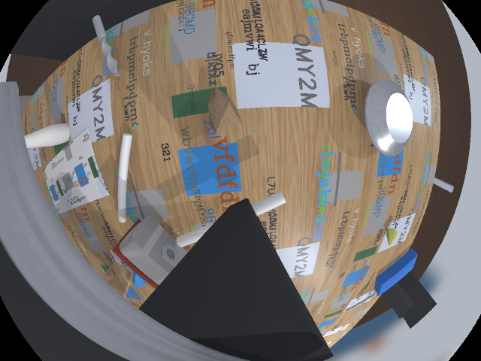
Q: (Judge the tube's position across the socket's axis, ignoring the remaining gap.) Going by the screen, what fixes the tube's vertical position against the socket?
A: Bring it lower

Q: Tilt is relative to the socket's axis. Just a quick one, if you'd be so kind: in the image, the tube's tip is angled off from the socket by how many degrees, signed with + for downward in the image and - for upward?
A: -8°

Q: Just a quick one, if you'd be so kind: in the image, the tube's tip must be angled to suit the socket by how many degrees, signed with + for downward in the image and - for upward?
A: +8°

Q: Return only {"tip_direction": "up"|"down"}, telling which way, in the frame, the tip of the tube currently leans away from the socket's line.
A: {"tip_direction": "up"}

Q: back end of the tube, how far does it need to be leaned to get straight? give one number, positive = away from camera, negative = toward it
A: -3°

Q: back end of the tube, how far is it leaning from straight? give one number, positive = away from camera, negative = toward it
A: +3°

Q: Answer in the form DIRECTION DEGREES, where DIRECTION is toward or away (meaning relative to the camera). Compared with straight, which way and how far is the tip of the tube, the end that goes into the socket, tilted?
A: toward 3
